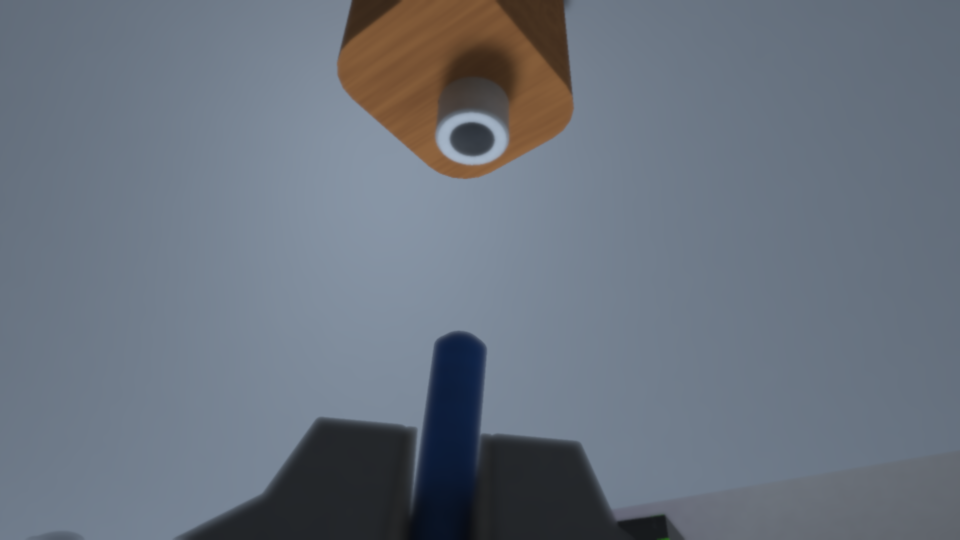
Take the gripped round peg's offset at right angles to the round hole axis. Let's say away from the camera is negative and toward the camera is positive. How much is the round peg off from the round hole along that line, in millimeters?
+1 mm
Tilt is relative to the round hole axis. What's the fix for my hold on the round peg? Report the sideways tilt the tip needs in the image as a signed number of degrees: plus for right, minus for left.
-3.3°
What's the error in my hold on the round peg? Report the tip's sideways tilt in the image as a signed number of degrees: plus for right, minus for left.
3.3°
